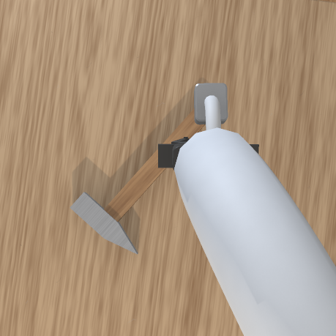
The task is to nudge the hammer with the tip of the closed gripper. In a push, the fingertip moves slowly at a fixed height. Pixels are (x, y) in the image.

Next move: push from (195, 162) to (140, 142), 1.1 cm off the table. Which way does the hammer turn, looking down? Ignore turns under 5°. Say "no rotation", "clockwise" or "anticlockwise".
anticlockwise
